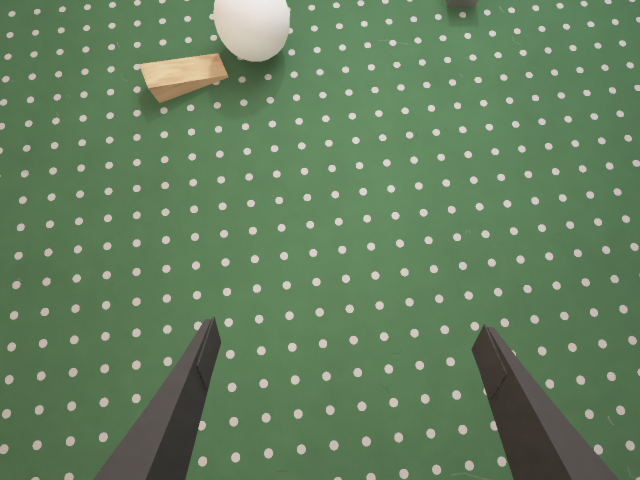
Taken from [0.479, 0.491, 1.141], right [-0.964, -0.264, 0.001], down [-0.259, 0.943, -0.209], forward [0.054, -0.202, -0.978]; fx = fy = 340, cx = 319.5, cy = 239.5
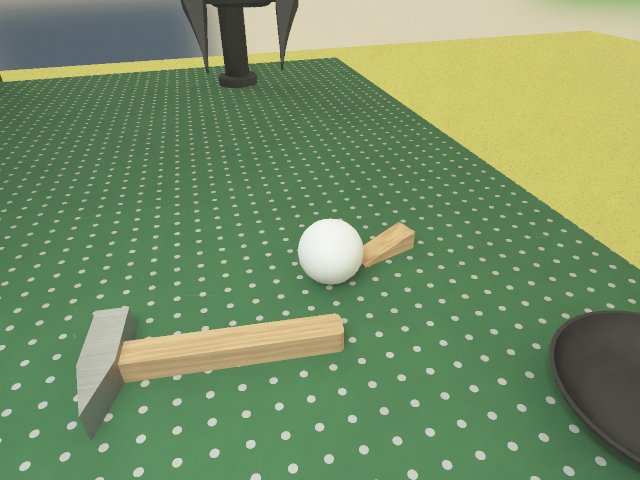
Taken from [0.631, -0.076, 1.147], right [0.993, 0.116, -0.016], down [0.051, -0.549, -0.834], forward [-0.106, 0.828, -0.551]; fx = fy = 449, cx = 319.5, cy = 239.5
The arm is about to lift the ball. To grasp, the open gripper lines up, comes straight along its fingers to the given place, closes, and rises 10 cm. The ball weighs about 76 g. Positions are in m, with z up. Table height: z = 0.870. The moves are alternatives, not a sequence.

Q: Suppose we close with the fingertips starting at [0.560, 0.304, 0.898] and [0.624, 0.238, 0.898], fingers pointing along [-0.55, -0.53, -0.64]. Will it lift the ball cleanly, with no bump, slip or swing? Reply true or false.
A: true

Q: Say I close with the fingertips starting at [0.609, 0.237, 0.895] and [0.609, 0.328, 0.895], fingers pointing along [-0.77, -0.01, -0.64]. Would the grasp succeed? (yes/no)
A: yes

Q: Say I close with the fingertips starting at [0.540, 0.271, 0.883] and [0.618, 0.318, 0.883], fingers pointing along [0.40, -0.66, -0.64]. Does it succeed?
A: No

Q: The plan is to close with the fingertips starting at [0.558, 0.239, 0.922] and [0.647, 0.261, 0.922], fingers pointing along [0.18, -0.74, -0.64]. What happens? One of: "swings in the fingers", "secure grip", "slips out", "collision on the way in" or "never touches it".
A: slips out

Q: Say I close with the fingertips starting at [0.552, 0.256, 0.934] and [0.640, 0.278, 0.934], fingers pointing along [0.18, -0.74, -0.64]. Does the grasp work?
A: No

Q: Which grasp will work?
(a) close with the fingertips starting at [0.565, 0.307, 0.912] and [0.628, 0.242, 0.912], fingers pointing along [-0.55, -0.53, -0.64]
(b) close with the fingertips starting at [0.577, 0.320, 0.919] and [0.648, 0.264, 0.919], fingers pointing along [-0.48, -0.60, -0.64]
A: (a)

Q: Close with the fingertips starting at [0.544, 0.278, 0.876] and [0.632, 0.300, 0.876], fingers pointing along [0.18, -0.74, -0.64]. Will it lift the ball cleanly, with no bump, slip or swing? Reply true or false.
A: false
